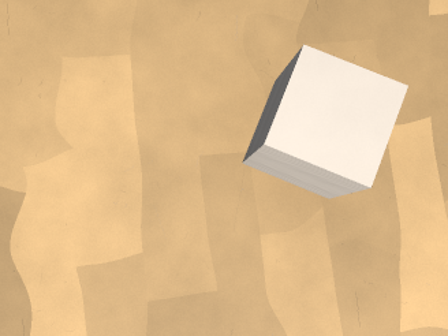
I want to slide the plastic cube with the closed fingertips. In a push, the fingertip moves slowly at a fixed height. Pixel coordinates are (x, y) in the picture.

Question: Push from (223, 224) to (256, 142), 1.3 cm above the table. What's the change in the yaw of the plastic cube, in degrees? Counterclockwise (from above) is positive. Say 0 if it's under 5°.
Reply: -17

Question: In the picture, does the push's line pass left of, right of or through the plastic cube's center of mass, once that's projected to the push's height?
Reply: Left of it

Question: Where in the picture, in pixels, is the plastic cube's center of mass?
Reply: (317, 128)
